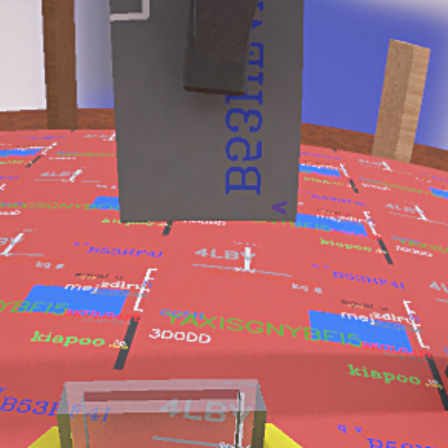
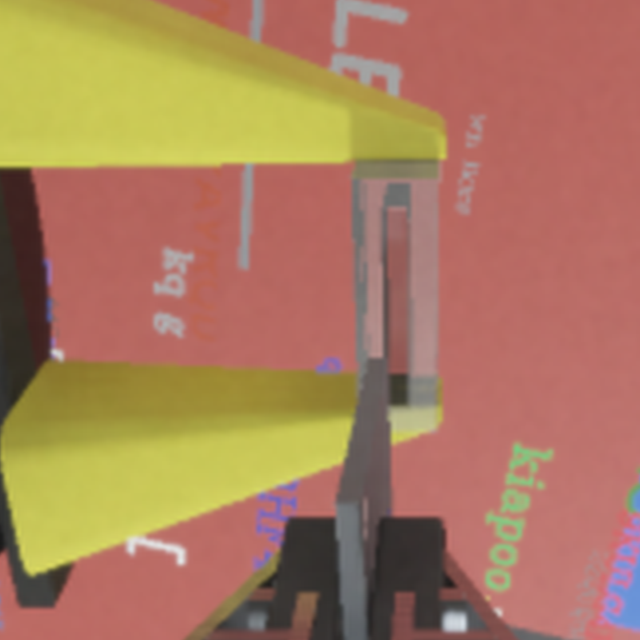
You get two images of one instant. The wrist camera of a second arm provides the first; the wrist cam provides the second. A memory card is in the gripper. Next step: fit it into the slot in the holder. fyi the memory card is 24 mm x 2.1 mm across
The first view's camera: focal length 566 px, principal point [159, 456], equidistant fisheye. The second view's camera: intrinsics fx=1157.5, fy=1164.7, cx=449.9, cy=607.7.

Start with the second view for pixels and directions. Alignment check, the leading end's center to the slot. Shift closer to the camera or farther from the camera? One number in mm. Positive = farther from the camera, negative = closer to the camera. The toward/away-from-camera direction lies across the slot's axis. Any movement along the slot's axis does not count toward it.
-7
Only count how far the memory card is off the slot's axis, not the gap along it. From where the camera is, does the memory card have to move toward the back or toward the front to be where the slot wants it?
front
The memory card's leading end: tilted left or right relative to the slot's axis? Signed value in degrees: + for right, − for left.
1
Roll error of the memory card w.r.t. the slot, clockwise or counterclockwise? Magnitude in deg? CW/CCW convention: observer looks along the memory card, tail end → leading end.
1° counterclockwise
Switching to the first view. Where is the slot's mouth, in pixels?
[161, 395]
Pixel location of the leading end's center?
[208, 219]
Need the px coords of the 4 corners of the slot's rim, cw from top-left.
[83, 391], [239, 389], [241, 399], [81, 401]
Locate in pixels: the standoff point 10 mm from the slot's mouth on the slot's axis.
[160, 337]
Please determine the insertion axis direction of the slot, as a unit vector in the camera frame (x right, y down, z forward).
[0.02, 0.81, 0.59]
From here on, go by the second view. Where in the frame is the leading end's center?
[381, 463]
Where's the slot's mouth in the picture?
[395, 313]
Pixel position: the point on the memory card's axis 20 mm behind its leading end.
[366, 558]
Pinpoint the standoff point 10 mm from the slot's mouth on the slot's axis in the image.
[392, 342]
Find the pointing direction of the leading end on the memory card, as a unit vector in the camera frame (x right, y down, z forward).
[0.02, -0.54, 0.84]
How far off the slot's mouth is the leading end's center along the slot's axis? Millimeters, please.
28 mm
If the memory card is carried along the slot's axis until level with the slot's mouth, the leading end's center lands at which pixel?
[393, 365]
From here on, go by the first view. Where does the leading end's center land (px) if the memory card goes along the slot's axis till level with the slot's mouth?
[204, 395]
